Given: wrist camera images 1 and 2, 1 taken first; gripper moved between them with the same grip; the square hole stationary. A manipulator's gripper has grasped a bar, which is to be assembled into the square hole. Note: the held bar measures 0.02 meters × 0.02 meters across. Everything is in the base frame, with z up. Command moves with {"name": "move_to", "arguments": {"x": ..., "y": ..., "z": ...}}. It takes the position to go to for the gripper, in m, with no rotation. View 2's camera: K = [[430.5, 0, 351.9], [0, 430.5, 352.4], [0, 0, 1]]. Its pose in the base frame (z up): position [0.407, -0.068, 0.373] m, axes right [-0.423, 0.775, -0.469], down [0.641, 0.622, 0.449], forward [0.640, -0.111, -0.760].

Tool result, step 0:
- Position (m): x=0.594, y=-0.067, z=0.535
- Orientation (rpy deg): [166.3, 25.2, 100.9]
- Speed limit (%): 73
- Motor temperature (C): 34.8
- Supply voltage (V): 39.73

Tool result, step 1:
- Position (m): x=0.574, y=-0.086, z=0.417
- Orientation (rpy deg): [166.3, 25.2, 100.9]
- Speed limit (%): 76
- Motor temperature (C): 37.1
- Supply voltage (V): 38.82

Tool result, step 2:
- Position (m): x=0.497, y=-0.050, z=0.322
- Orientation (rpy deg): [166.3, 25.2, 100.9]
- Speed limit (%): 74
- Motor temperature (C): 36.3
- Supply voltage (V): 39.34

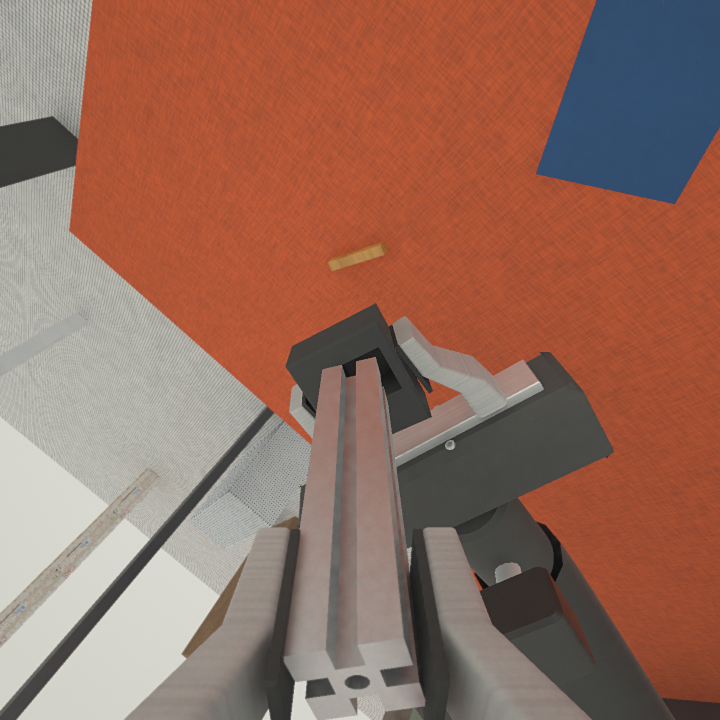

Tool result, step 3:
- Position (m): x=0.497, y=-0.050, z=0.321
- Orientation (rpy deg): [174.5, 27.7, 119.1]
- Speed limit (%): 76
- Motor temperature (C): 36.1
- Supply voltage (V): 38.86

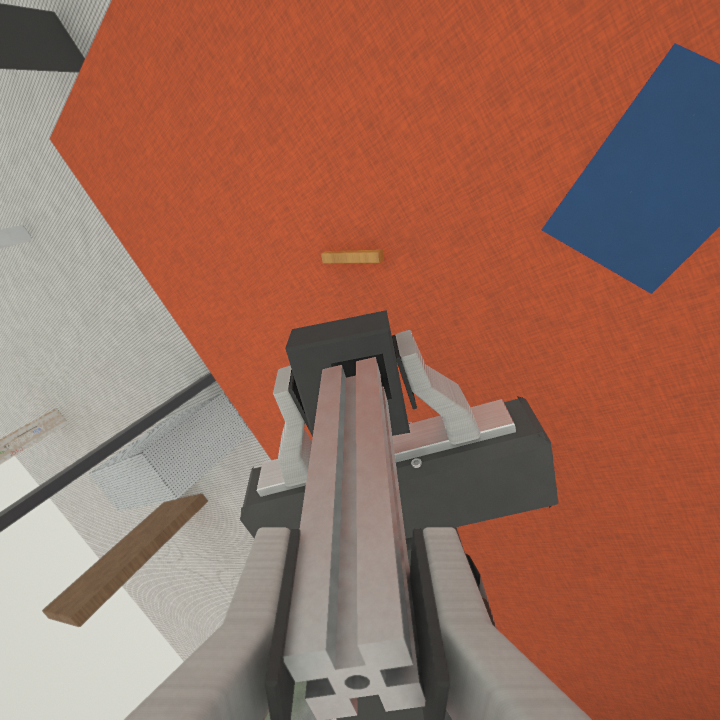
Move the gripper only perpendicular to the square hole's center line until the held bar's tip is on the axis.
{"name": "move_to", "arguments": {"x": 0.503, "y": -0.044, "z": 0.321}}
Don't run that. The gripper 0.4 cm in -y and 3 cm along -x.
{"name": "move_to", "arguments": {"x": 0.467, "y": -0.054, "z": 0.321}}
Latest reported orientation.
[174.5, 27.7, 119.1]
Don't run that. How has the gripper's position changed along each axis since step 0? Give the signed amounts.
x=-0.097, y=0.017, z=-0.214
